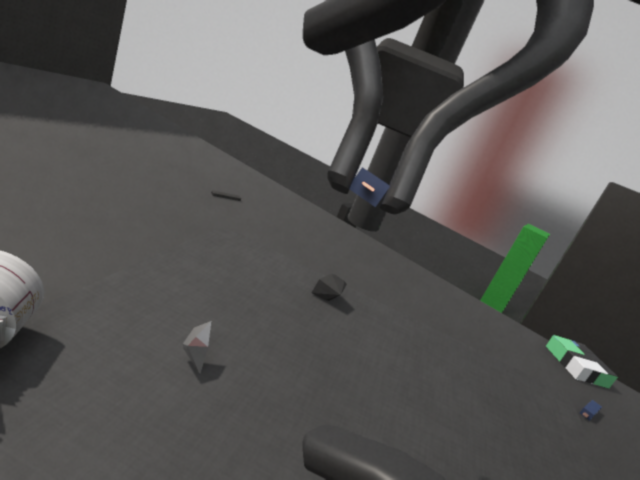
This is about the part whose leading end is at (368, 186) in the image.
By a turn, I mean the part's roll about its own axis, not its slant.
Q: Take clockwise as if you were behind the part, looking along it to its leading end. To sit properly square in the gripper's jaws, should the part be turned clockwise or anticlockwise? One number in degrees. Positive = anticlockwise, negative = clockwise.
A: -11.3
